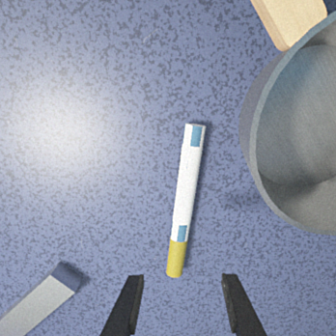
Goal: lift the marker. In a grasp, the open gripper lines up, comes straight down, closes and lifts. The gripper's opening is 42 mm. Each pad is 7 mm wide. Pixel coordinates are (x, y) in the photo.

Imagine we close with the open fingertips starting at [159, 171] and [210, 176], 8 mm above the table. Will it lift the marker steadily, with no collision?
Yes
